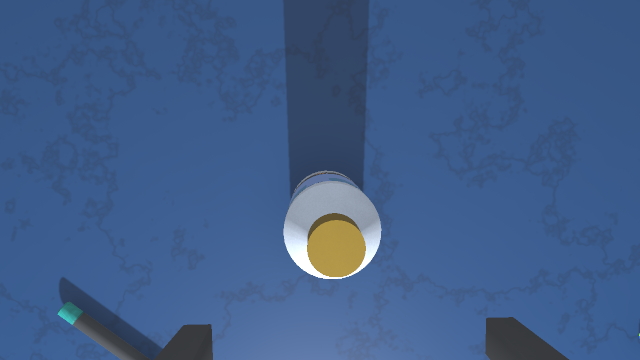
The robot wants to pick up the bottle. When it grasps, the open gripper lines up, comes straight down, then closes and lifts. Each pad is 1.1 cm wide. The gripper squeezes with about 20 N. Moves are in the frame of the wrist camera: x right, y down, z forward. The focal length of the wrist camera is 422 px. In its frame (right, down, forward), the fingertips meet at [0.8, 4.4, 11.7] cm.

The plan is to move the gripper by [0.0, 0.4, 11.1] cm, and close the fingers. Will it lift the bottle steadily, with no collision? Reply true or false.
false

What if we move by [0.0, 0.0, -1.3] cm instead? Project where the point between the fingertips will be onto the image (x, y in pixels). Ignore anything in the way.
[353, 359]

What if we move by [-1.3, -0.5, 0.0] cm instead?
[303, 321]
